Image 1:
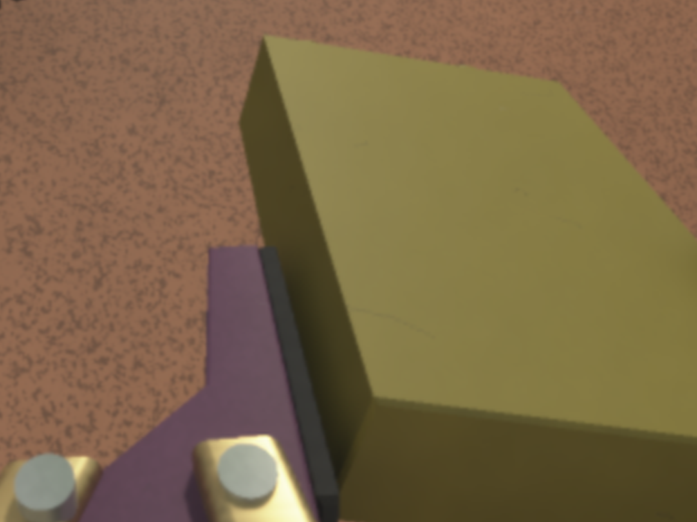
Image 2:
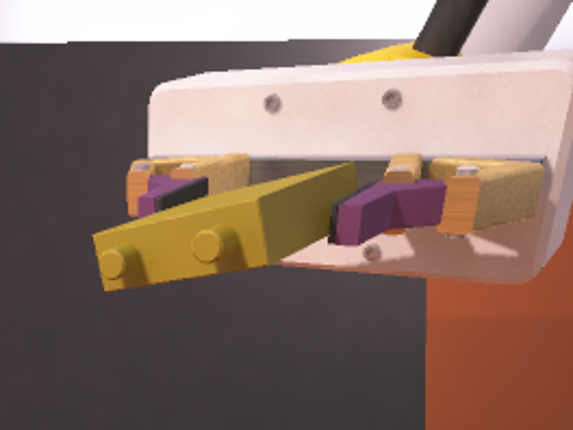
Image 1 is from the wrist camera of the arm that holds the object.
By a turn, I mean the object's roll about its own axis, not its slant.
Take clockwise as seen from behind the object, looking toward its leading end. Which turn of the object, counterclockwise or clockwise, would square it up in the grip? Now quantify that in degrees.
counterclockwise, 14 degrees

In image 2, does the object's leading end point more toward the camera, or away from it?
toward

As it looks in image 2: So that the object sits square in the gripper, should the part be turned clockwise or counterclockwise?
clockwise
